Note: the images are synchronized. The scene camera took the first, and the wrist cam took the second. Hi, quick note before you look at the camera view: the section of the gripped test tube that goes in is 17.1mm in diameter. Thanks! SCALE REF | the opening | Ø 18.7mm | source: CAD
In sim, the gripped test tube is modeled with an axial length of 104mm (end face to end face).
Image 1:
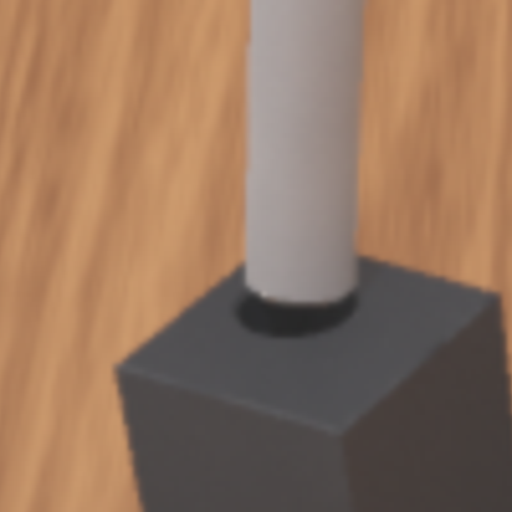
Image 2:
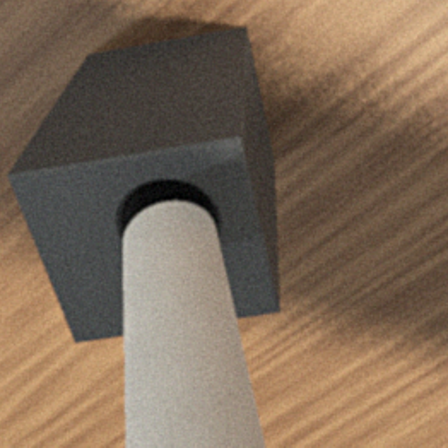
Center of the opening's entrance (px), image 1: (297, 303)
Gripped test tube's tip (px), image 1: (300, 285)
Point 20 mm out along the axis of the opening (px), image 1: (279, 191)
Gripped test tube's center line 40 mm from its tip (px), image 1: (306, 40)
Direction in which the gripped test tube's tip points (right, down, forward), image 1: [-0.11, 0.85, 0.52]
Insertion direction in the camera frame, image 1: [0.03, 0.76, 0.65]
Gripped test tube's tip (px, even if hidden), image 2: (169, 236)
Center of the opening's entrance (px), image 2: (168, 222)
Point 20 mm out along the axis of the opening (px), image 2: (151, 304)
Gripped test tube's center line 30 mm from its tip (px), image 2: (186, 375)
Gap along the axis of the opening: 3 mm
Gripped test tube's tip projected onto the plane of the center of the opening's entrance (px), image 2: (172, 225)
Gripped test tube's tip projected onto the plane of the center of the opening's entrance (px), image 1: (302, 302)
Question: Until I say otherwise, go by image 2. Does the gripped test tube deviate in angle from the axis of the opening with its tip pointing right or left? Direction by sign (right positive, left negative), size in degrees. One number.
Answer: -12
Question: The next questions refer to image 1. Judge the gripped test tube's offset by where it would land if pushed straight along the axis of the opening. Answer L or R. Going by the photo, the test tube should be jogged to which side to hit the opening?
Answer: L
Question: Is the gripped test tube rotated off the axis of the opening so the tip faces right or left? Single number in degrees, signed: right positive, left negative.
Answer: -10
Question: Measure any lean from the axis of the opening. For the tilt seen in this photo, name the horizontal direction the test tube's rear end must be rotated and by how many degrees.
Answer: Left, 10°
